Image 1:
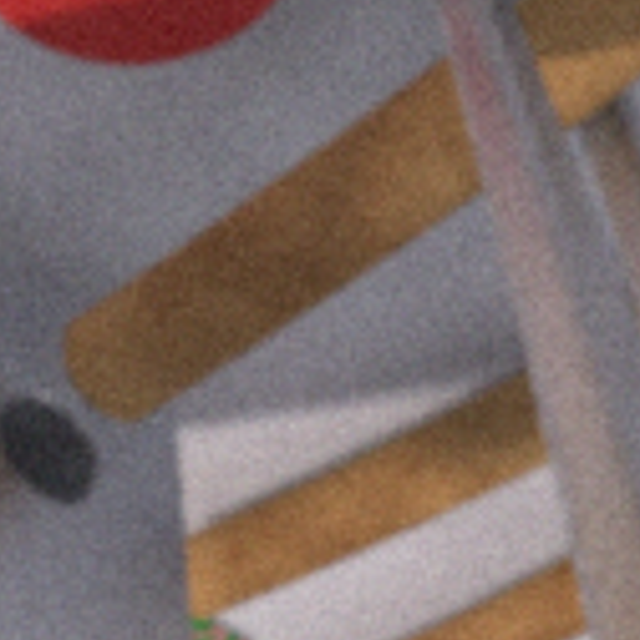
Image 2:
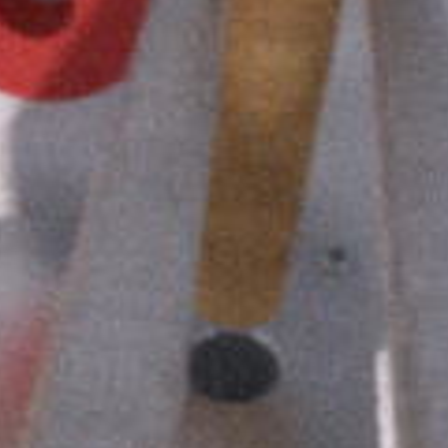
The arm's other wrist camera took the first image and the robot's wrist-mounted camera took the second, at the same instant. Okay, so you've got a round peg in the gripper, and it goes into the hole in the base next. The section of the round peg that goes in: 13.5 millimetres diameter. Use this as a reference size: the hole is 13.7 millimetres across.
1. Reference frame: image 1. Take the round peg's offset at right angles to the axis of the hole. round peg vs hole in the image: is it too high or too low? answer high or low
high

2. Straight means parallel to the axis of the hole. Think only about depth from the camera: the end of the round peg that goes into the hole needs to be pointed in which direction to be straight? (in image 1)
Away from the camera

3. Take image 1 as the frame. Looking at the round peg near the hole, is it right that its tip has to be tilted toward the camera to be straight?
No

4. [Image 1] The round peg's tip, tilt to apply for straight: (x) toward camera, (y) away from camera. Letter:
y

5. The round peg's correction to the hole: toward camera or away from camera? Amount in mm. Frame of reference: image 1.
Toward camera, 4.0 mm.
